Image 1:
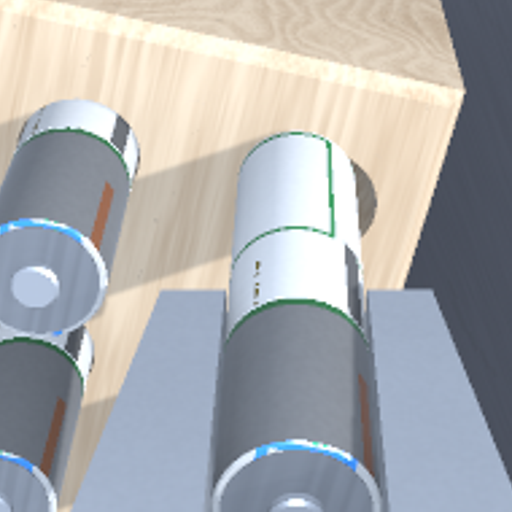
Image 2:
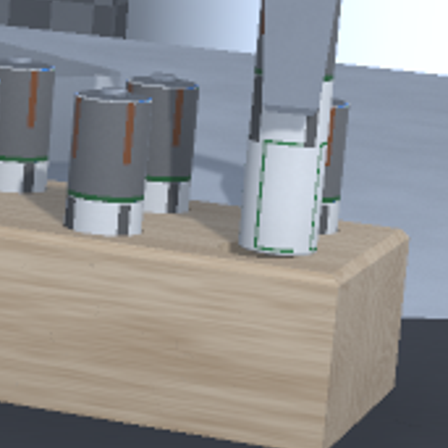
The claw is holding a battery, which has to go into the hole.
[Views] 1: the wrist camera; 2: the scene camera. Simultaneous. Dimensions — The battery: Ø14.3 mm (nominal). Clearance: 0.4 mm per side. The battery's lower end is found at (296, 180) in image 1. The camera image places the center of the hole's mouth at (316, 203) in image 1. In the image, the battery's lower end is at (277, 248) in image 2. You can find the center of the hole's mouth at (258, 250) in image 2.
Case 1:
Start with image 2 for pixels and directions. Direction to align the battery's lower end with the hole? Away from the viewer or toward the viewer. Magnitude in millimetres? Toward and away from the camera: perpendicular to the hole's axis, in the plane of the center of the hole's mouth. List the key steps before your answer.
Image 2: tip at (277, 248), hole at (258, 250)
Image 1: tip at (296, 180), hole at (316, 203)
Let g be the gap along the axis, d the offset away from image 2's camera, and s the offset to the right in image 2
s ≈ 3.4 mm
In image 2 it looks 0.6 mm out along the axis: 0.98 g + 0.18 d = 0.6
In image 1 it looks -2.3 mm across the axis (right is positive): -1.0 d + 0.02 s = -2.3
Solving: g = 0.2 mm, d = 2.4 mm
Final answer: 2.4 mm toward

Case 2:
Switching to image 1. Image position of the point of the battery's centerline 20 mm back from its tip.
(296, 284)

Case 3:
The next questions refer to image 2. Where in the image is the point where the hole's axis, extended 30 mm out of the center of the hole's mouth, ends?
(274, 84)

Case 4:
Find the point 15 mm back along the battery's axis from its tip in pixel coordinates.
(285, 166)

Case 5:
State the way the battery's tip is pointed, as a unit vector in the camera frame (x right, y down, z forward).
[-0.08, 0.98, 0.17]

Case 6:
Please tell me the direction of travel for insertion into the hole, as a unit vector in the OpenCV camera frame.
[-0.08, 0.98, 0.17]

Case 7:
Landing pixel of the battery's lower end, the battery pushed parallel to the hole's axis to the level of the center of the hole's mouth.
(277, 249)

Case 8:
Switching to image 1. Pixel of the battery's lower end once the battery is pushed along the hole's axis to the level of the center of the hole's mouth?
(296, 180)
